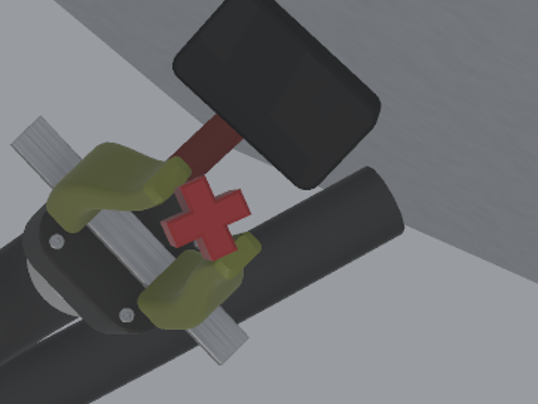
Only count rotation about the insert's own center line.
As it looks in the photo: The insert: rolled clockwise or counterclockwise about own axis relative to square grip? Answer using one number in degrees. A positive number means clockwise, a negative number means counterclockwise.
19

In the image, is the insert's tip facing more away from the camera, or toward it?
toward

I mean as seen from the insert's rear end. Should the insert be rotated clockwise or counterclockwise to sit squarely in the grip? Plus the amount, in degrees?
clockwise, 19°
